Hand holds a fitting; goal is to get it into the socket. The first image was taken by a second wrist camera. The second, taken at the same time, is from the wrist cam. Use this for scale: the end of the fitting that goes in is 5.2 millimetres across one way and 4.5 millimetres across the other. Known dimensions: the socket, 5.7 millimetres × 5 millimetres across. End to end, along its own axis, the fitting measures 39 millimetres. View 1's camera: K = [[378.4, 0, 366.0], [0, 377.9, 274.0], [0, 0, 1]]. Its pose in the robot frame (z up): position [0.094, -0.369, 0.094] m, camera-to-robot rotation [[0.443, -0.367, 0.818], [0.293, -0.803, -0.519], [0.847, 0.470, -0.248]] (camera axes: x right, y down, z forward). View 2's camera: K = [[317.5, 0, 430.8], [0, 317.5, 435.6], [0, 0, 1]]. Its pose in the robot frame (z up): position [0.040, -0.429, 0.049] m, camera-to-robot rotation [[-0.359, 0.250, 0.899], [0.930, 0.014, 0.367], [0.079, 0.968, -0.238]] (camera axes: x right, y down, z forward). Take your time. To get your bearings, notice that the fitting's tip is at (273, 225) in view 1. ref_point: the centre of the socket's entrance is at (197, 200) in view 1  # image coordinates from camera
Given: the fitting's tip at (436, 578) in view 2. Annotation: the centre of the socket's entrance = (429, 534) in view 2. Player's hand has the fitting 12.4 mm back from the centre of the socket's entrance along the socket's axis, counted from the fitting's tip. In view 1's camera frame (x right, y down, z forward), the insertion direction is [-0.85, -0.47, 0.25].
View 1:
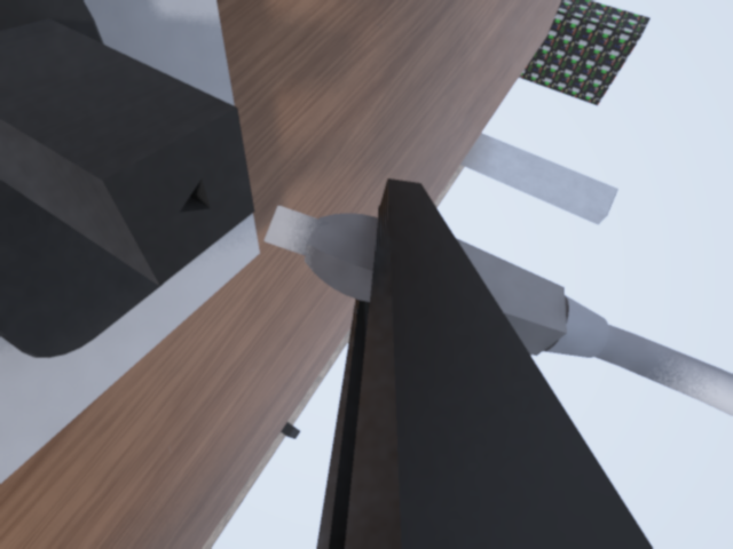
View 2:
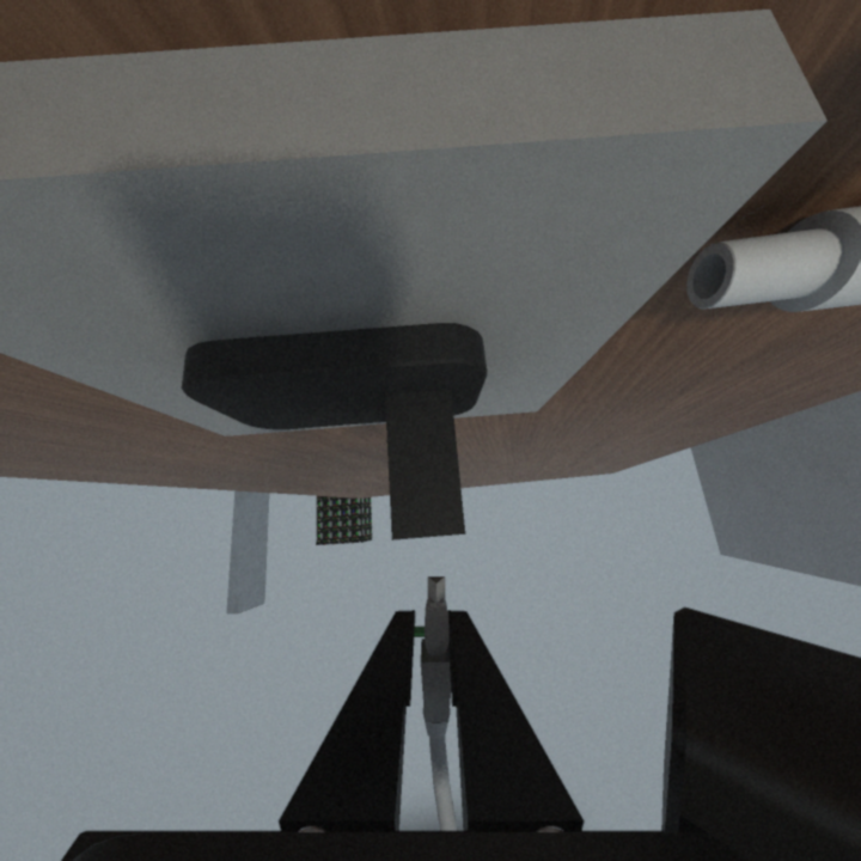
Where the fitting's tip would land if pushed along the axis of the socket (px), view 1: (205, 187)
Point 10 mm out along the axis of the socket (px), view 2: (432, 571)
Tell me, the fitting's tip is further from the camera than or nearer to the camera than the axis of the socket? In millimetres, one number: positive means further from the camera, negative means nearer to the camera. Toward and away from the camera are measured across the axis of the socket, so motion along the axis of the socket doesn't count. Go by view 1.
0.1
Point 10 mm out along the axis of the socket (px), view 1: (251, 230)
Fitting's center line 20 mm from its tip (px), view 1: (413, 274)
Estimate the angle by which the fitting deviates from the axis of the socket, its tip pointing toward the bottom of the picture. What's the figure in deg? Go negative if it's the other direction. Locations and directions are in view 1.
10
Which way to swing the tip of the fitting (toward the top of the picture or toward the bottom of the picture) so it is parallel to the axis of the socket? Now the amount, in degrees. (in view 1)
10° up
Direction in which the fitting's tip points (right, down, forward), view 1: [-0.94, -0.33, 0.02]
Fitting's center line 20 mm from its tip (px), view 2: (436, 646)
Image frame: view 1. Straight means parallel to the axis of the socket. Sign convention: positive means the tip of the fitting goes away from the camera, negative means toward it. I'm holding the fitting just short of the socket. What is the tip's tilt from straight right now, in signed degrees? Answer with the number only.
-13
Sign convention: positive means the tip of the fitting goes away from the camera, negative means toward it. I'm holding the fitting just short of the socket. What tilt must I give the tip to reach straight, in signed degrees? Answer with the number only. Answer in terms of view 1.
13
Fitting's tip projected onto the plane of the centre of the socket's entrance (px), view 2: (433, 534)
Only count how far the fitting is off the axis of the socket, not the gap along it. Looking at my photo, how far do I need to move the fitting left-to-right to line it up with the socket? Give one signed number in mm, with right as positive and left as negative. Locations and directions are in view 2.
-1.1 mm
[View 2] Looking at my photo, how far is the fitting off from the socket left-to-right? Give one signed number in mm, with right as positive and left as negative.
+1.1 mm
